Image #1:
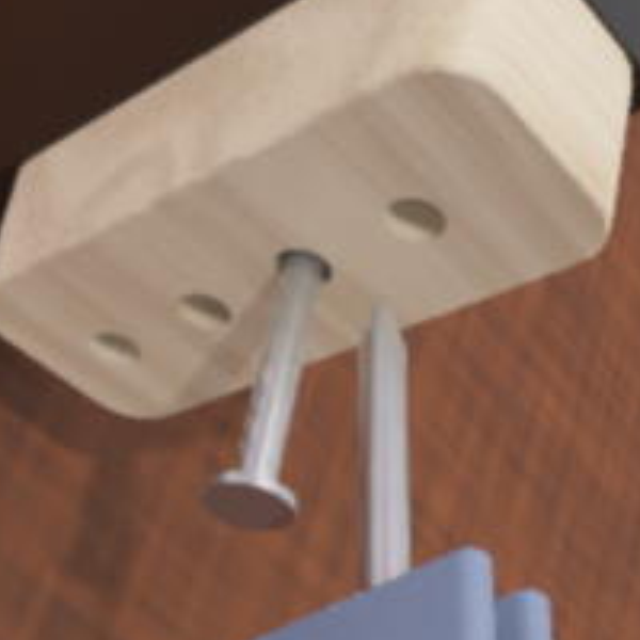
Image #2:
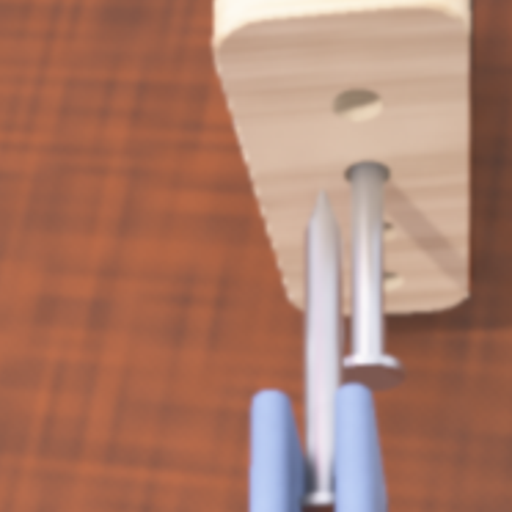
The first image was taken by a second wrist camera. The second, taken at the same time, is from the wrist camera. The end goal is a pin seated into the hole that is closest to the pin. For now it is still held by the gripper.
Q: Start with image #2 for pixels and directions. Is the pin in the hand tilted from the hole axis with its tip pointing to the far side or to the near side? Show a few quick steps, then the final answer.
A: If it were straight, the pin would be seen about 59° from end-on
It's seen about 47° from end-on
Its tail end leans 59 - 47 = 12° to the near side, so its tip points to the far side
Answer: far side
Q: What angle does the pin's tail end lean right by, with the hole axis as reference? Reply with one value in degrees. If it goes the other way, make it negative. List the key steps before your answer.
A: Tip at (322, 191)
30 mm back along its center line: (324, 429)
If it were straight, that would be at (320, 456)
The difference has a component of 5.2 px right
At about 10.18 px/mm, that's 5.2 / 10.18 = 0.5 mm
Its tail end leans asin(0.5 / 30) = 1° that way, so its tip points left
Answer: 1
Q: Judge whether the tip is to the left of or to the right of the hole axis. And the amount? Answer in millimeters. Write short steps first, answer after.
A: Tip at (322, 191), hole at (357, 105)
Gap along the axis ≈ 11.3 mm
Pushed straight in, it lands at (323, 99)
Its miss has a component of 33.8 px left
Scale that way ≈ 9.1 px/mm
Offset = 33.8 / 9.1 = 3.7 mm
Answer: 3.7 mm left
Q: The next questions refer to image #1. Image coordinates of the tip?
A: (381, 295)
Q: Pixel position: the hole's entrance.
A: (415, 220)
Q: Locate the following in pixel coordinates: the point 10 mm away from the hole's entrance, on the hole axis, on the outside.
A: (396, 311)
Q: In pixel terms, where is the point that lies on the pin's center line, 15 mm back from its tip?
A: (382, 436)
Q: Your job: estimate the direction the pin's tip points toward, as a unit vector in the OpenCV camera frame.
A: [0.01, -0.89, 0.46]
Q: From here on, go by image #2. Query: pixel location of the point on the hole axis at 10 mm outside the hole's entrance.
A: (357, 185)
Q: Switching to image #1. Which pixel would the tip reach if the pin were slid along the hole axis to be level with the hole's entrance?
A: (403, 190)
